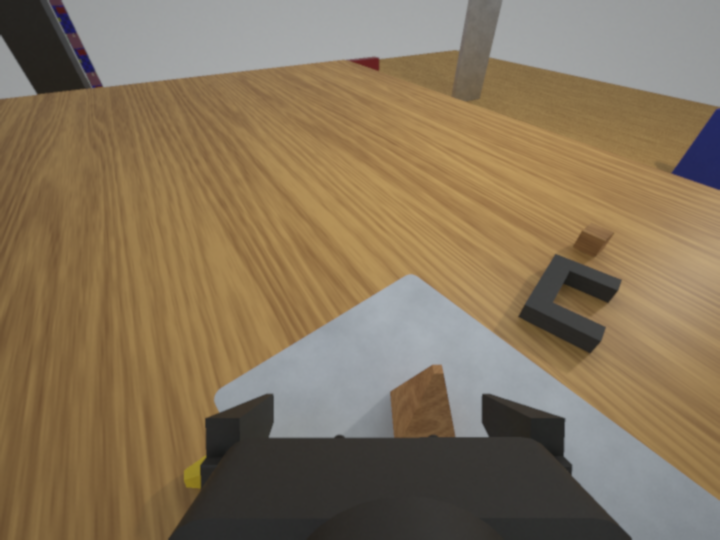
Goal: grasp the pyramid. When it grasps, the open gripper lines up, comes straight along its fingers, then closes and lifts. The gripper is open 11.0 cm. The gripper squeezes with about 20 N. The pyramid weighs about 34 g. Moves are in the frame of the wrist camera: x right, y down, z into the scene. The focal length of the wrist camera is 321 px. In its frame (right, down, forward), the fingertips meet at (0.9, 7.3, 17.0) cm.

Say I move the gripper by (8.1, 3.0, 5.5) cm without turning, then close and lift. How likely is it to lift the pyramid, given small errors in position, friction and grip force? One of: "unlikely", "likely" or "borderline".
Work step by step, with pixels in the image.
Open fingertips: (411, 417) and (567, 417)
Their height above the table: 2.1 cm
Way in: a finger hits the pyramid at (412, 416).
Answer: unlikely

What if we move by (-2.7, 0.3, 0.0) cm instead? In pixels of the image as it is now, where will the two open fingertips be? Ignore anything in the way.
(222, 413) and (430, 413)

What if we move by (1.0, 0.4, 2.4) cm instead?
(300, 396) and (482, 396)

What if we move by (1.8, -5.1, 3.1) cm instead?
(316, 305) and (492, 305)

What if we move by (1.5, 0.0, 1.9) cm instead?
(308, 394) and (495, 394)
